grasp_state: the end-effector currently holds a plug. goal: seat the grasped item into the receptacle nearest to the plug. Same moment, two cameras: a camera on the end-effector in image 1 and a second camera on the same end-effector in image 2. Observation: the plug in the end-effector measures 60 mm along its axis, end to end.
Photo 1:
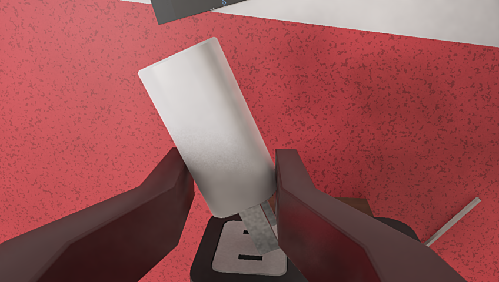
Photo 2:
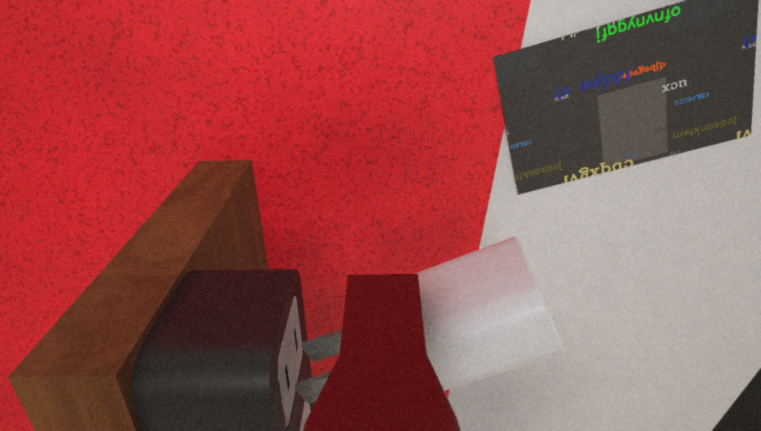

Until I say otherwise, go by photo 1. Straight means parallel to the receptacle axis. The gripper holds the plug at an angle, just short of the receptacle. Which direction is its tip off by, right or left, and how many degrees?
Right, 24 degrees

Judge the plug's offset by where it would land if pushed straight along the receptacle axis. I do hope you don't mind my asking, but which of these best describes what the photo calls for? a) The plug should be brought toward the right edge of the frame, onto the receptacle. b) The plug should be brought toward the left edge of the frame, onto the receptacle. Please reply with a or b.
b

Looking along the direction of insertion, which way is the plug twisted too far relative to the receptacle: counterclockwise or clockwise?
counterclockwise

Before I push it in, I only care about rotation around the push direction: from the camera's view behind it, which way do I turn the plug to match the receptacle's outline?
Clockwise
